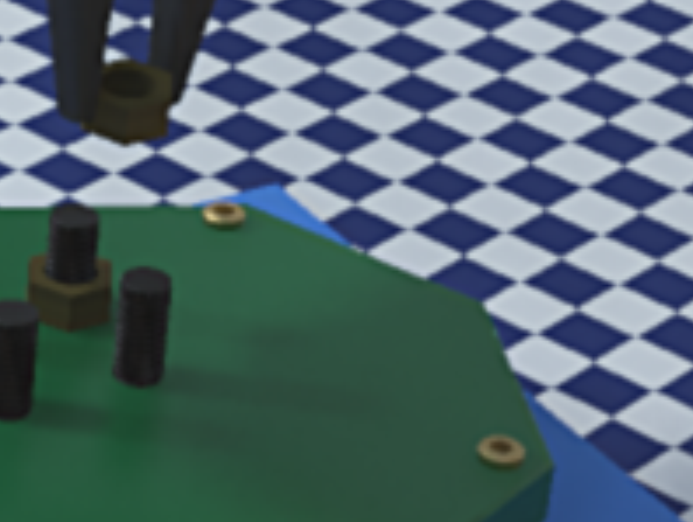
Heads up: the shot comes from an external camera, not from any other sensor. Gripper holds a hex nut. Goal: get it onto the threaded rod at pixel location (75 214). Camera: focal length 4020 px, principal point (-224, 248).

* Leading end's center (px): (123, 121)
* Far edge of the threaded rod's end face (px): (76, 202)
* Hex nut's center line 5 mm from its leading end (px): (126, 93)
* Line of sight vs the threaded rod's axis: 60°
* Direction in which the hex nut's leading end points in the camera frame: [-0.05, 0.82, 0.57]
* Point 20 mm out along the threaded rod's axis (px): (84, 99)
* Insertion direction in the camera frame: [-0.03, 0.86, 0.51]
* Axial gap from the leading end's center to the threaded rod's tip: 20.1 mm
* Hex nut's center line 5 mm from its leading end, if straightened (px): (126, 92)
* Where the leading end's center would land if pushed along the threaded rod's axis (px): (113, 238)
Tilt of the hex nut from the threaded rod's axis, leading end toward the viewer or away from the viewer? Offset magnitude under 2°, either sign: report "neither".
Away
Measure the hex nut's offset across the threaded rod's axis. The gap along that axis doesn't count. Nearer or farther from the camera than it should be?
nearer
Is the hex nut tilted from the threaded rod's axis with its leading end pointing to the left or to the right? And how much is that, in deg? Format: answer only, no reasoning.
Left, 2°
